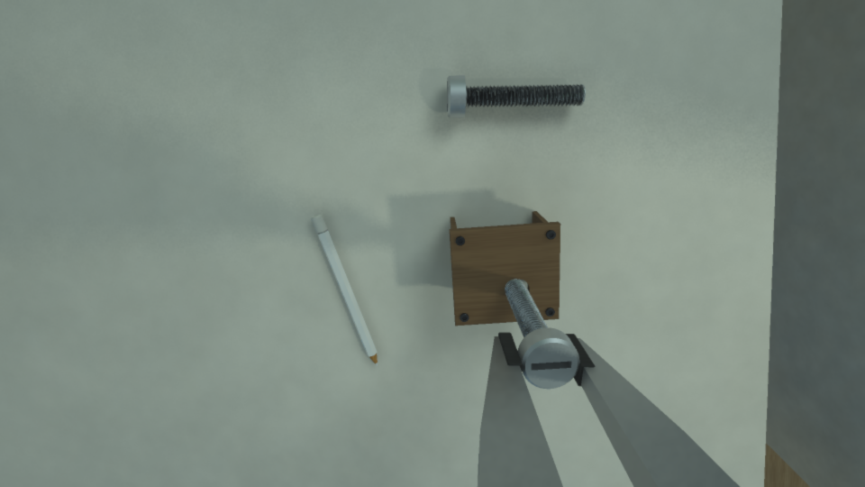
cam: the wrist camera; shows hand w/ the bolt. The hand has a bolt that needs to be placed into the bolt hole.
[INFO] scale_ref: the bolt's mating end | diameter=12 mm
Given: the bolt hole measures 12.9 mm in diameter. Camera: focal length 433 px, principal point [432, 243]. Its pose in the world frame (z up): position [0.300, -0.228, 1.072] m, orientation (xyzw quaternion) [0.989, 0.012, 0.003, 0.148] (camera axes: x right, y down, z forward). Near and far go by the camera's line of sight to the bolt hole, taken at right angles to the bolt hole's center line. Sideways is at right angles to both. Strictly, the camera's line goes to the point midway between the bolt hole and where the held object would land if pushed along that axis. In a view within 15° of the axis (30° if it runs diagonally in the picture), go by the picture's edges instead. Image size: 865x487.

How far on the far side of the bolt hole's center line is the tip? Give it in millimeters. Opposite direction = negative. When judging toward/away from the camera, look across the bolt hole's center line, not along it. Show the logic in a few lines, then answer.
Tip at [514, 288], bolt hole at [518, 289]
Gap along the axis ≈ 1.1 mm
Pushed straight in, it lands at [514, 287]
Its miss has a component of 3.7 px toward the camera
Scale that way ≈ 1.63 px/mm
Offset = 3.7 / 1.63 = 2.3 mm
Answer: -2.3

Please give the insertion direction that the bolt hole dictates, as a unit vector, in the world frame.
[0.00, 0.00, -1.00]

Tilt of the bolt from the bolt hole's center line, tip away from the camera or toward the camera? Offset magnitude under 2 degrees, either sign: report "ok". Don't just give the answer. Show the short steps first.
If it were straight, the bolt would be seen about 25° from end-on
It's seen about 25° from end-on
Its back end leans 25 - 25 = 0°
Answer: ok

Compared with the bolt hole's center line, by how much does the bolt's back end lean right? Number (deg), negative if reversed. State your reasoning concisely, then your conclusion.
Tip at [514, 288]
50 mm back along its center line: [535, 331]
If it were straight, that would be at [535, 331]
The difference has a component of 0.0 px left
At about 2.25 px/mm, that's 0.0 / 2.25 = 0.0 mm
Its back end leans asin(0.0 / 50) = 0° that way
Answer: 0

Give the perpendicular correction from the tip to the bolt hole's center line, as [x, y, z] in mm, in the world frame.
[2.1, -1.4, 0.0]

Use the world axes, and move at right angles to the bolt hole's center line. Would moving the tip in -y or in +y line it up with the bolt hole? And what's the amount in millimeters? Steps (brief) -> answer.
Move right ≈ 1.2 mm, along [0.88, 0.47, 0.00]
Move away from the camera ≈ 2.2 mm, along [0.47, -0.88, 0.00]
y: 1.2 × 0.47 + 2.2 × -0.88 = -1.4 mm
Answer: 1.4 mm -y
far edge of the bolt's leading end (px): [518, 296]
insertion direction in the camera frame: [0.00, -0.29, 0.96]
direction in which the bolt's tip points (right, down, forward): [0.00, -0.29, 0.96]
